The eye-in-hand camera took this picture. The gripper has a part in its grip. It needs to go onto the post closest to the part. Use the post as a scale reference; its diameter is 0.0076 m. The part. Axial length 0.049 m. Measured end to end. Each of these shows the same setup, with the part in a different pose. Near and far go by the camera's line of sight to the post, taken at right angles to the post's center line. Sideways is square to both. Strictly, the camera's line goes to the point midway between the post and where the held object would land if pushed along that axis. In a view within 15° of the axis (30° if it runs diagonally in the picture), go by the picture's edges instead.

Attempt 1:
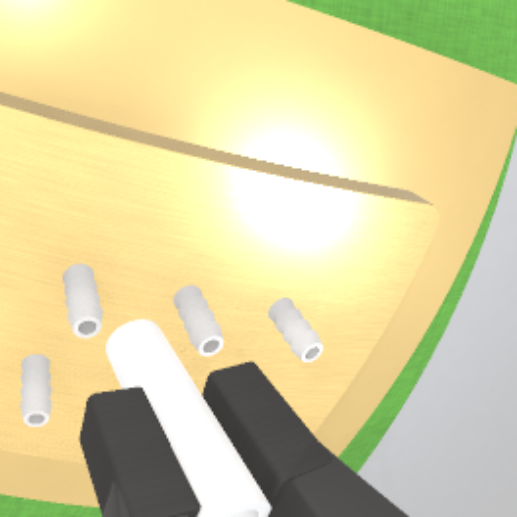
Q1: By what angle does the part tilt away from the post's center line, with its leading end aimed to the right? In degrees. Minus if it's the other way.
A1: -8
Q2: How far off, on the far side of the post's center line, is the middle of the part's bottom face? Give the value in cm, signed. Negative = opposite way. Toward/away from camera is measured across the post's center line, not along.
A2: 0.3
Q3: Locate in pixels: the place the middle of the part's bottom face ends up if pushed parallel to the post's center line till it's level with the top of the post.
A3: (129, 328)

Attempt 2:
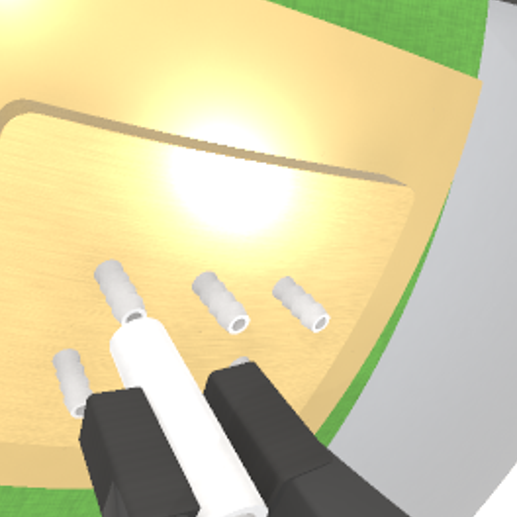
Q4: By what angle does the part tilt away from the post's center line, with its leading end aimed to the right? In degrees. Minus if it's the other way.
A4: 1
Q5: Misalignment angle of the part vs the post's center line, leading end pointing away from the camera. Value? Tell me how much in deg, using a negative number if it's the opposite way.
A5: 1
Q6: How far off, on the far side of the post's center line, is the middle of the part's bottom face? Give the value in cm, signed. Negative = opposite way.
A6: -0.4
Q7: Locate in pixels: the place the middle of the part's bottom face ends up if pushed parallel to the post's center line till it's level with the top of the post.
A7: (122, 311)

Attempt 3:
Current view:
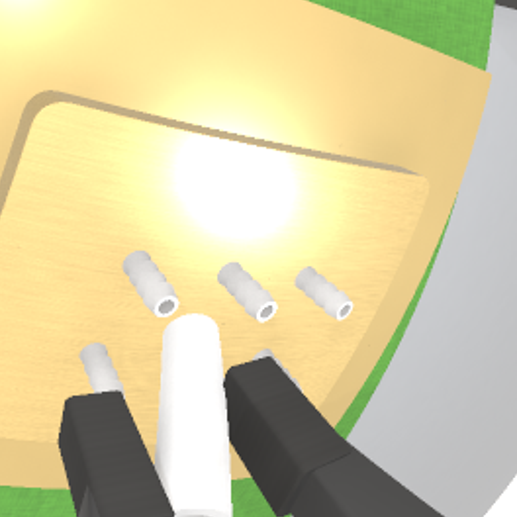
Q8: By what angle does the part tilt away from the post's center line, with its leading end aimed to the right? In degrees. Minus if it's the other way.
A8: 18
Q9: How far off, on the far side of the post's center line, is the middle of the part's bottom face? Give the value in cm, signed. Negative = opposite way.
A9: 0.1
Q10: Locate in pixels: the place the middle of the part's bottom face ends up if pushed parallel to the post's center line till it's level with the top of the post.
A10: (171, 307)

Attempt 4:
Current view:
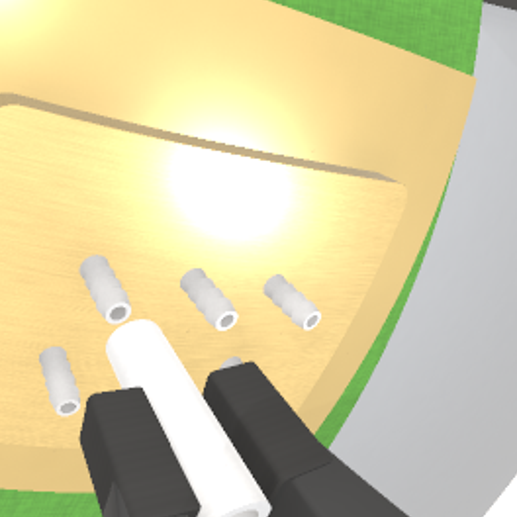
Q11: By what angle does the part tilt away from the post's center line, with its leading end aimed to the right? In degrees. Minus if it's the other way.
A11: 0
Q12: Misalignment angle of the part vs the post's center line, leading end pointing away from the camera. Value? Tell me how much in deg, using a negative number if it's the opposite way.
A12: 0
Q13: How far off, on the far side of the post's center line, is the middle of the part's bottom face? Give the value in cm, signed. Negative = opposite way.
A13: 0.0
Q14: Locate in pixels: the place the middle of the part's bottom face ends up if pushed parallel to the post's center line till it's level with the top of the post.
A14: (118, 313)

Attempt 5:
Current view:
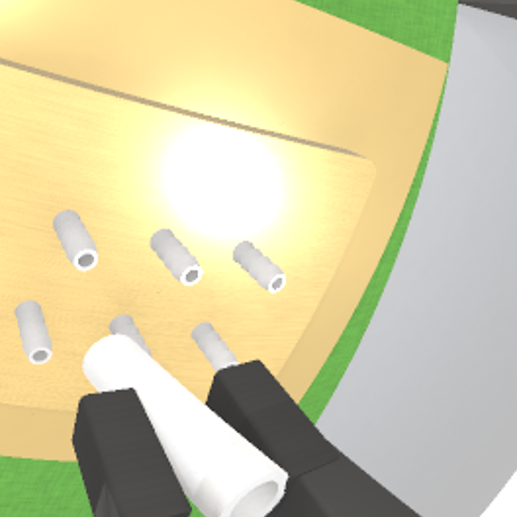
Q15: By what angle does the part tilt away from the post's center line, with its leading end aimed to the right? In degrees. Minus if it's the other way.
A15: -11
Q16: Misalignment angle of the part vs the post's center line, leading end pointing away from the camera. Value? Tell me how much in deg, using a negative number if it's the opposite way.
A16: 5
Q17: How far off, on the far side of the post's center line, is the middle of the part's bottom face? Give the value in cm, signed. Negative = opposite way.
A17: 0.9
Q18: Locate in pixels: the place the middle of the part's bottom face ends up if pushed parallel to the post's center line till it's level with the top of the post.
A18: (81, 296)

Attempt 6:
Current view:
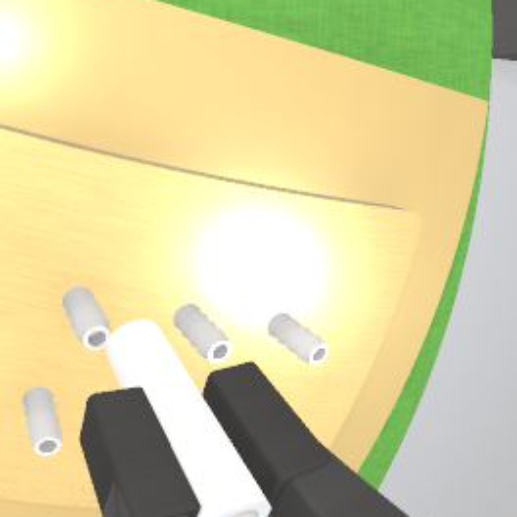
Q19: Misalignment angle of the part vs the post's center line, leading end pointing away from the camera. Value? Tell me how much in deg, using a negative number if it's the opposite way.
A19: -11
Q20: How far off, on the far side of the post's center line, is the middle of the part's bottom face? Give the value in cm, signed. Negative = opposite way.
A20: 0.3
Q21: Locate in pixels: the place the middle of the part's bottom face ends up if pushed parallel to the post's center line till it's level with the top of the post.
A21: (129, 335)

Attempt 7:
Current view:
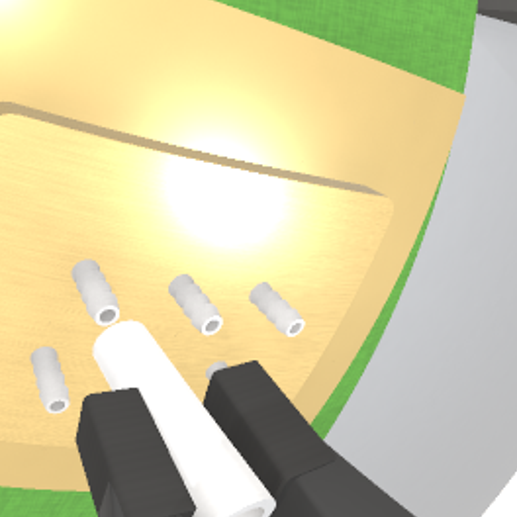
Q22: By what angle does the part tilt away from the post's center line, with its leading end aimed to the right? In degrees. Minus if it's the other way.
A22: -4
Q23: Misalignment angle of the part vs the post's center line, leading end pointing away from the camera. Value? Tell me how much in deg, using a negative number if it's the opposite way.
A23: -3
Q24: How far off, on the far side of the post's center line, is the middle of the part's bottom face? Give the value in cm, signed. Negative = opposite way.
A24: -0.5
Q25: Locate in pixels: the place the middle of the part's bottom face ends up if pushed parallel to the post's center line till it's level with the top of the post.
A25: (100, 302)

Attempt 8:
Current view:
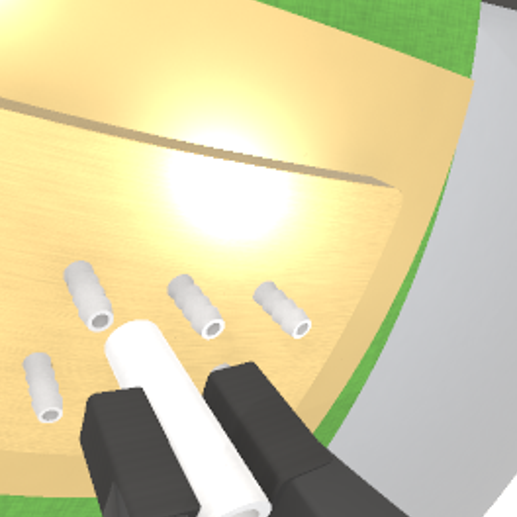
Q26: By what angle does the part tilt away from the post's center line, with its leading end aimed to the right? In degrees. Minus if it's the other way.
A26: 0
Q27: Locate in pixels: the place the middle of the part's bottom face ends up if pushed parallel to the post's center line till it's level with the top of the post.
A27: (119, 318)
